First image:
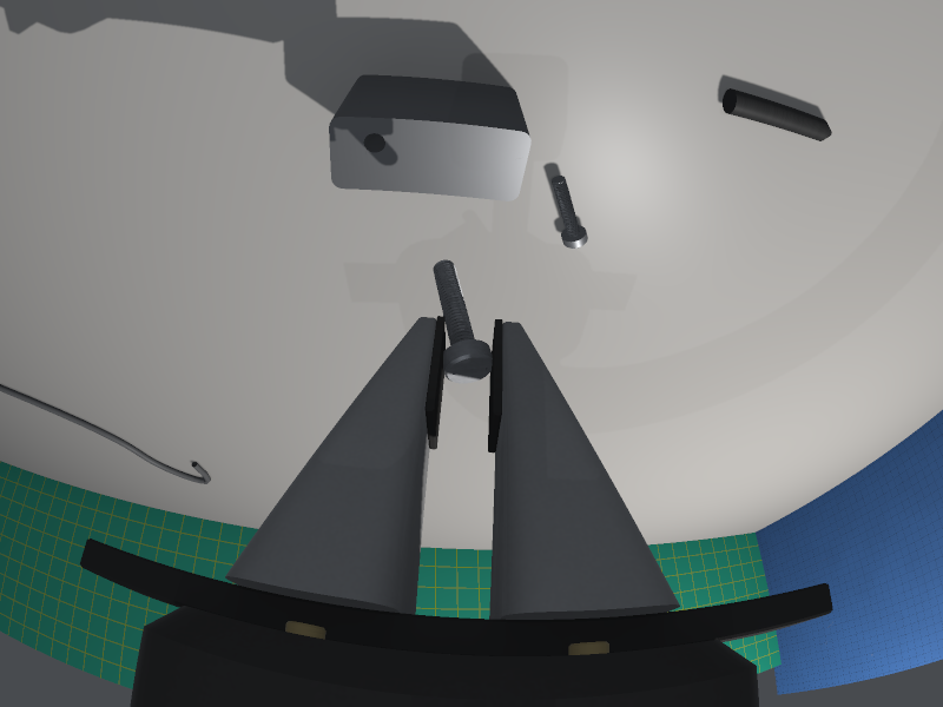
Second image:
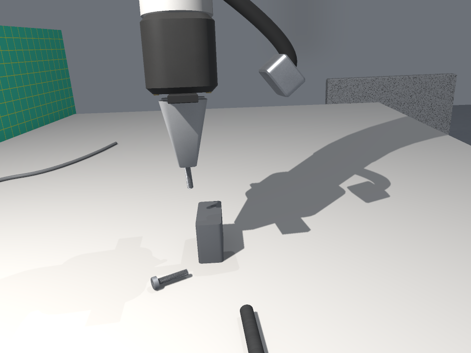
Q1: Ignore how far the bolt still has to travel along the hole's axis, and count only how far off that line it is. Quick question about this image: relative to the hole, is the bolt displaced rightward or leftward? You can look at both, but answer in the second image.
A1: It's displaced leftward.
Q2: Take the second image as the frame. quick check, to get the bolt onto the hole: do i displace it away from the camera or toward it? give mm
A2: away from the camera, 21 mm
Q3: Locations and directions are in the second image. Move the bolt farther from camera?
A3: Yes
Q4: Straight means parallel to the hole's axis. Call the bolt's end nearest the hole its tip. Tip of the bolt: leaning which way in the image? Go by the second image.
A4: Right
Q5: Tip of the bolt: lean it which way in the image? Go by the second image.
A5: Left
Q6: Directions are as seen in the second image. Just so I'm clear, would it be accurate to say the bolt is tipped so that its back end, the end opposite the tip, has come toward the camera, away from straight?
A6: Yes
